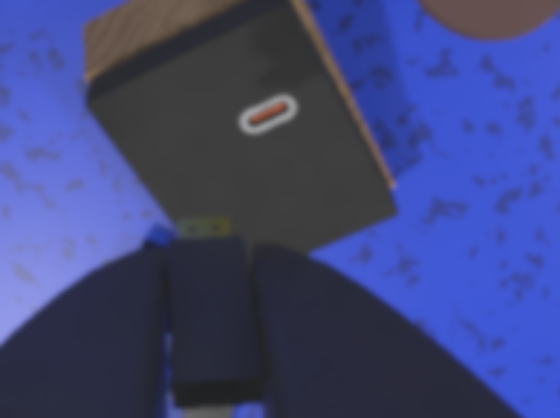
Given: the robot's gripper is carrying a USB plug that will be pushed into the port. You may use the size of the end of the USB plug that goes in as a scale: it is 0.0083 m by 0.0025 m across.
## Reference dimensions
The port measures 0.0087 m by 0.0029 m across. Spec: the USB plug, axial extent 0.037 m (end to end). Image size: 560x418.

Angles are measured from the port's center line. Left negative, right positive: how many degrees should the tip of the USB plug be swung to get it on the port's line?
3°
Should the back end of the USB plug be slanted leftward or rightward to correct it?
It should be slanted leftward.
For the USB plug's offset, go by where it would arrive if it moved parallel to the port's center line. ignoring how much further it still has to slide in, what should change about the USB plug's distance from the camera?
make it closer
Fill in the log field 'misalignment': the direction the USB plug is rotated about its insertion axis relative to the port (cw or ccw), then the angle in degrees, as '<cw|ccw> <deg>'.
cw 28
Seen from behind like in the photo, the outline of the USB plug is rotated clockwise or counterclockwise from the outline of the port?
clockwise
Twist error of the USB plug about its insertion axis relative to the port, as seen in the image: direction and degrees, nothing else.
clockwise 28°
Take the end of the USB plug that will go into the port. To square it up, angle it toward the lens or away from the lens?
Toward the lens
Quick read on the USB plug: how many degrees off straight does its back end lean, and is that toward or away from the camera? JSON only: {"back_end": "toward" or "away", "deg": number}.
{"back_end": "toward", "deg": 3}
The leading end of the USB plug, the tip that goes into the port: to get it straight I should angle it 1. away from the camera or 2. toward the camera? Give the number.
2
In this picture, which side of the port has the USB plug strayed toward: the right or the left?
It has strayed toward the left.
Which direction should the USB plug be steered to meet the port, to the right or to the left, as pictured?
It should be steered to the right.
